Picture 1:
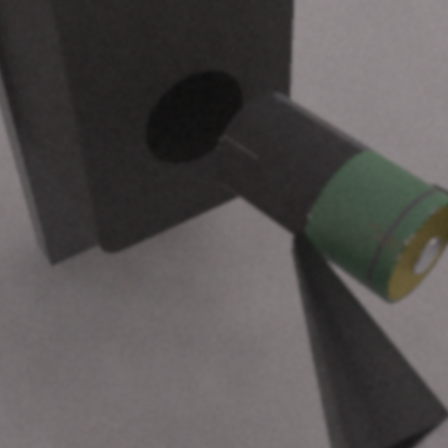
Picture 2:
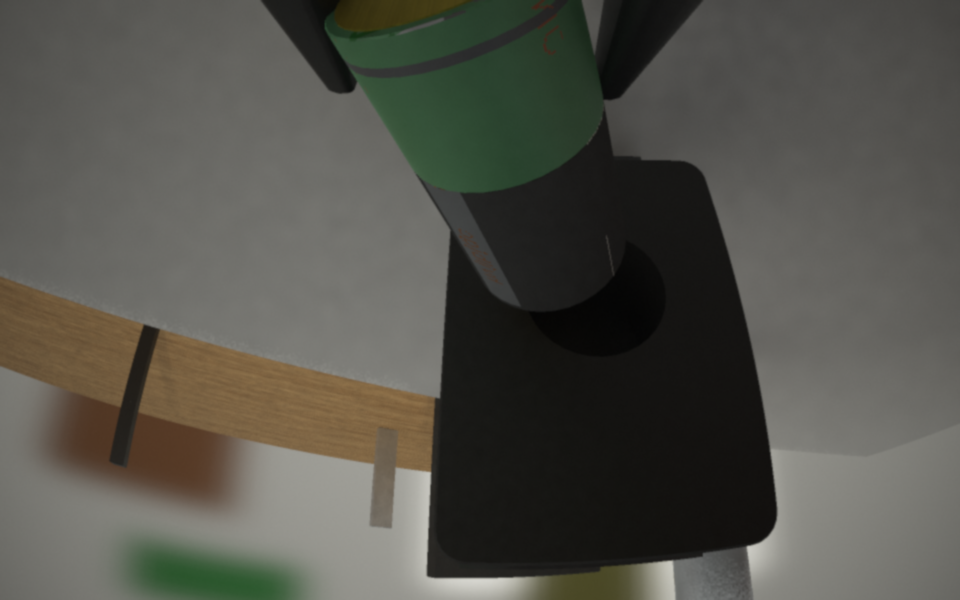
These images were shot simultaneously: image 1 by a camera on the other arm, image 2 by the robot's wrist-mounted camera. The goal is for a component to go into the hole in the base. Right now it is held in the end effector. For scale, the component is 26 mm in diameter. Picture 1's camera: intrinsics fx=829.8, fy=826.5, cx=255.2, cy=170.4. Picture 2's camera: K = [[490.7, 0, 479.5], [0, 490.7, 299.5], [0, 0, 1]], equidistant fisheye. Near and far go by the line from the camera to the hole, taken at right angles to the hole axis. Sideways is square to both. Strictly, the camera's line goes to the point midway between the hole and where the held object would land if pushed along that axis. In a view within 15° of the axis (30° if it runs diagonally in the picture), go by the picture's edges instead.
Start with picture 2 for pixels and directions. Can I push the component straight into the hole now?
No. Swing the component's rear end 13° right, pivoting on its tip. Shift the component 9.3 mm right and 1.0 mm towards the camera. Then push it straight in.
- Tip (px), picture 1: (252, 139)
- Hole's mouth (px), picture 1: (195, 118)
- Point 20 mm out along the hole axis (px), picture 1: (239, 166)
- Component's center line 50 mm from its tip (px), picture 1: (423, 253)
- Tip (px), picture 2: (549, 244)
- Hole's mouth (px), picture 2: (596, 289)
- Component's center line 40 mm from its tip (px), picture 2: (470, 42)
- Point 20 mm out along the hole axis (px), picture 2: (609, 223)
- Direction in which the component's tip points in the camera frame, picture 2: [0.32, 0.48, 0.82]
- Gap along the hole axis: 11.4 mm
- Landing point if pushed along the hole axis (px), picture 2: (548, 279)
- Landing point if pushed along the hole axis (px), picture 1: (227, 113)
